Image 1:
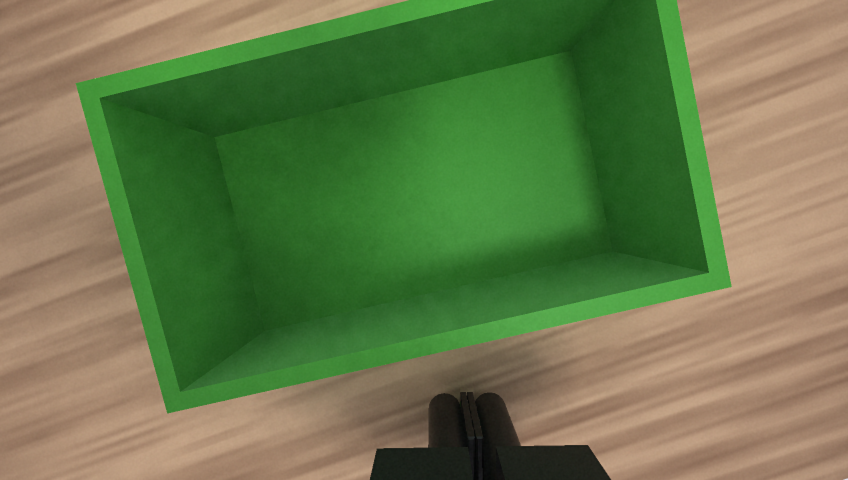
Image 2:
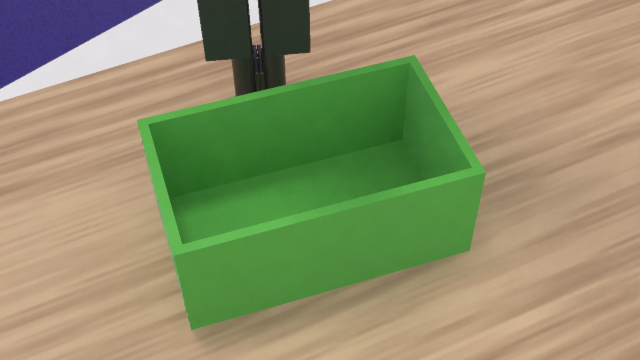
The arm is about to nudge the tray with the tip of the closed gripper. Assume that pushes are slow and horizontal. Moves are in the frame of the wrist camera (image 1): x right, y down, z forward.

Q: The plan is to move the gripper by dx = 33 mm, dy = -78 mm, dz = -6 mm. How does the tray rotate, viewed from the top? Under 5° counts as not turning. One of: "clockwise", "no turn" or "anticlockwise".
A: anticlockwise

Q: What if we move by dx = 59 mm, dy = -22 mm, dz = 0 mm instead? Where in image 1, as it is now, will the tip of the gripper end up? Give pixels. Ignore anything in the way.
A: [649, 354]
